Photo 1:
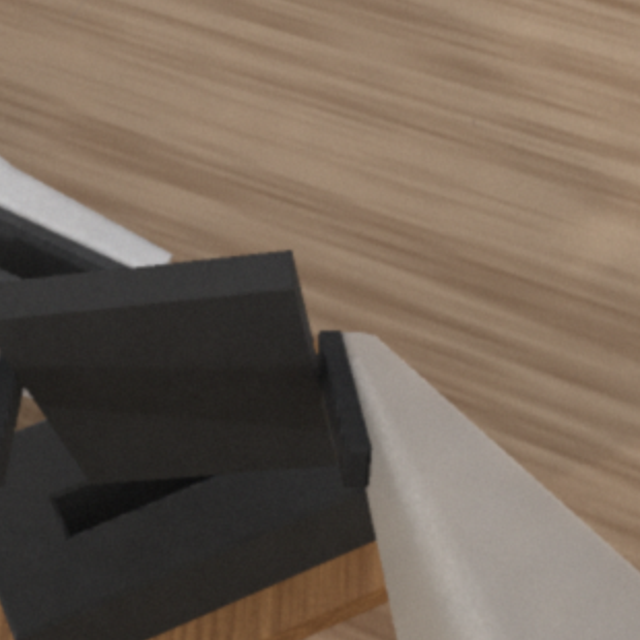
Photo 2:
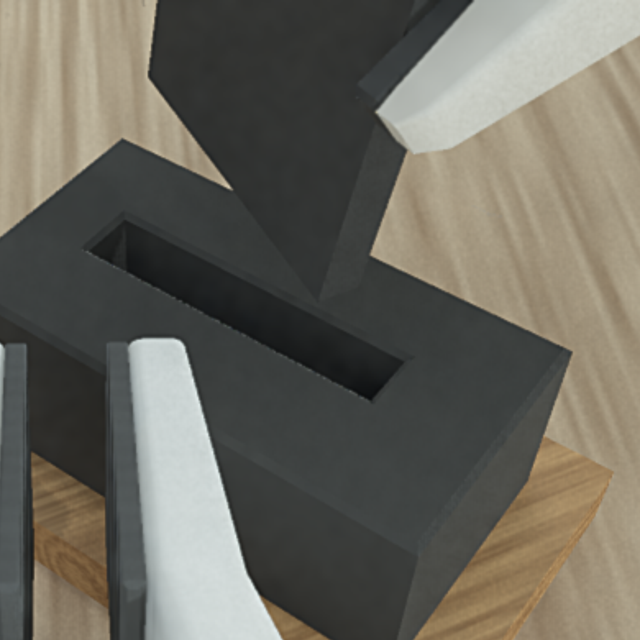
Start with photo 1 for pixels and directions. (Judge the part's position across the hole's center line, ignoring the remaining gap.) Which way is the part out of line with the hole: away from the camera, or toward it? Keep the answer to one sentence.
It is out of line toward the camera.
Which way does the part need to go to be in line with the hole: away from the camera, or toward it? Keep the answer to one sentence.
It needs to go away from the camera.
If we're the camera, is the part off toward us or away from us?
toward us
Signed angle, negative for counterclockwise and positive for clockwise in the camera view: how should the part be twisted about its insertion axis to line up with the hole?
-24°
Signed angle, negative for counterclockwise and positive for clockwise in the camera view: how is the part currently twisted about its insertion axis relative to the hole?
24°
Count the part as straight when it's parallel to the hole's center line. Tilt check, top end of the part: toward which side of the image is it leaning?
Left
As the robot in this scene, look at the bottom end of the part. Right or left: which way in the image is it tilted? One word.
right
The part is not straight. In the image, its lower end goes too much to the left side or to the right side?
right
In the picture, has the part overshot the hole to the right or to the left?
It has overshot to the right.
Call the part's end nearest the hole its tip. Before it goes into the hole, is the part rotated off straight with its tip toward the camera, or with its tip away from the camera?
It's rotated with its tip away from the camera.
